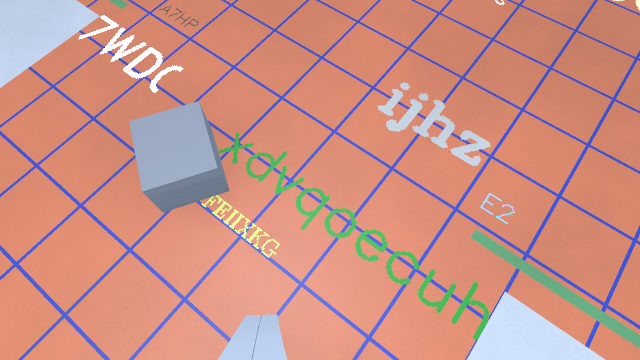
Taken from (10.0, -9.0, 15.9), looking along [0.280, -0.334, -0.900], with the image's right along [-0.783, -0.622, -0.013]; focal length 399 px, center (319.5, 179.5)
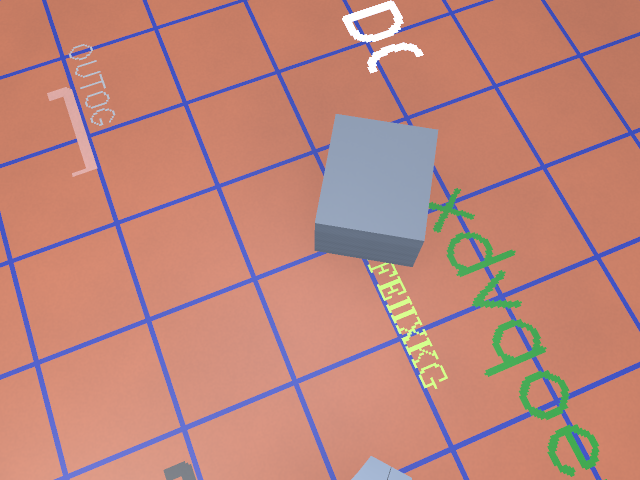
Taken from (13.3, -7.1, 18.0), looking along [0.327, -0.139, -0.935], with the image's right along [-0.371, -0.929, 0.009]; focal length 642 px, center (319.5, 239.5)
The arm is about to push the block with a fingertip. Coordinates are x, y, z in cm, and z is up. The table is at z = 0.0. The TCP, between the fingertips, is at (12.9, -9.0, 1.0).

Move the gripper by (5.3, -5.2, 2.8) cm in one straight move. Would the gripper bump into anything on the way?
No

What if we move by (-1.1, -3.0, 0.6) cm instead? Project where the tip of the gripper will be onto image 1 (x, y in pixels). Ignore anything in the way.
(339, 268)
